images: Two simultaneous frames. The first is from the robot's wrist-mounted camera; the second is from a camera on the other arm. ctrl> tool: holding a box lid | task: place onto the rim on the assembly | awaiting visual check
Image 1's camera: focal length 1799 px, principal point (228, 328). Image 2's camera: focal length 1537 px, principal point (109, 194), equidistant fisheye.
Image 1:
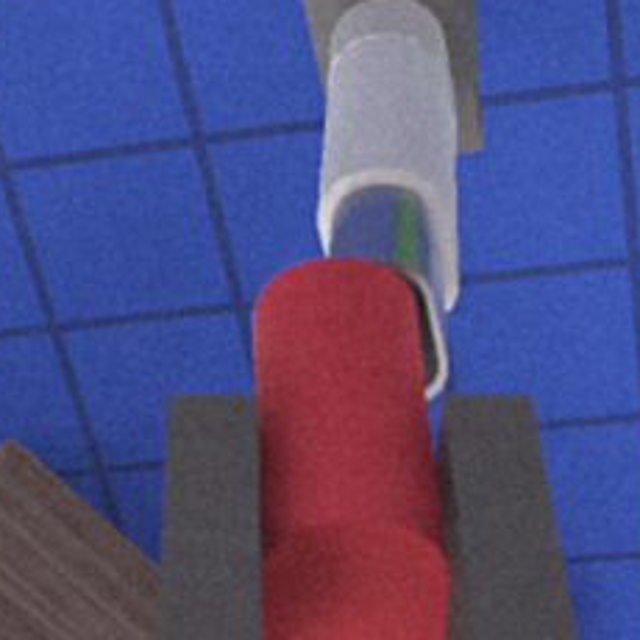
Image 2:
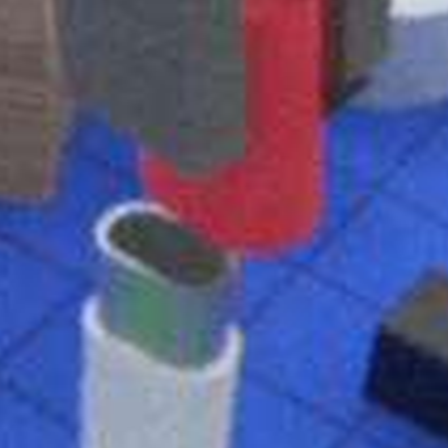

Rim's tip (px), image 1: (386, 336)
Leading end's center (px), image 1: (334, 349)
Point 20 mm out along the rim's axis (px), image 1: (382, 485)
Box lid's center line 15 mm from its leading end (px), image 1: (342, 476)
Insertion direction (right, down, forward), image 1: [0.09, -0.60, 0.80]
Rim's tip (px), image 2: (166, 246)
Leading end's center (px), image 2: (230, 194)
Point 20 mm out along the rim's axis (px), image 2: (175, 104)
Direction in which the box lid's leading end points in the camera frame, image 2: [0.09, 0.74, 0.67]
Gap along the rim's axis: 8.2 mm
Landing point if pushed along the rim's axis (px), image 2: (224, 250)
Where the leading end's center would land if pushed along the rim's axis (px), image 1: (337, 293)
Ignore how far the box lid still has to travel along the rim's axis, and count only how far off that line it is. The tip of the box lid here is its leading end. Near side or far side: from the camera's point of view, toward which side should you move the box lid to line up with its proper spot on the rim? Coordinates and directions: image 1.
Far side
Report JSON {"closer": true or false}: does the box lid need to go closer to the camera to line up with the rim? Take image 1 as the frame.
{"closer": false}
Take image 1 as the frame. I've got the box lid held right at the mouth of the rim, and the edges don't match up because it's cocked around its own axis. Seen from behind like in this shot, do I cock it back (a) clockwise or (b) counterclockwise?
b
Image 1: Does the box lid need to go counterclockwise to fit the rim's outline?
Yes
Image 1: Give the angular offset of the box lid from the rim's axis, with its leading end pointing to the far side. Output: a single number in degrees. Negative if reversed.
-4
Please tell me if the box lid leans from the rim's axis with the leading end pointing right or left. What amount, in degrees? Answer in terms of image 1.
5 degrees left
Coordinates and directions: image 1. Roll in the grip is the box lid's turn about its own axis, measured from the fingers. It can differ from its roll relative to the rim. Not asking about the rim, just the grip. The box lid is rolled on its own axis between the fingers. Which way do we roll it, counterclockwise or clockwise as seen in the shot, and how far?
Clockwise, 2°
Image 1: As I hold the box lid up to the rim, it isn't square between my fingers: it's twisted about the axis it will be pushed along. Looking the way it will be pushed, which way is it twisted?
Counterclockwise
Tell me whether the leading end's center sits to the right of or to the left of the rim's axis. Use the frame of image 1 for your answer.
Left
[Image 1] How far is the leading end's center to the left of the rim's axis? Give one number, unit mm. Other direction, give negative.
4.5
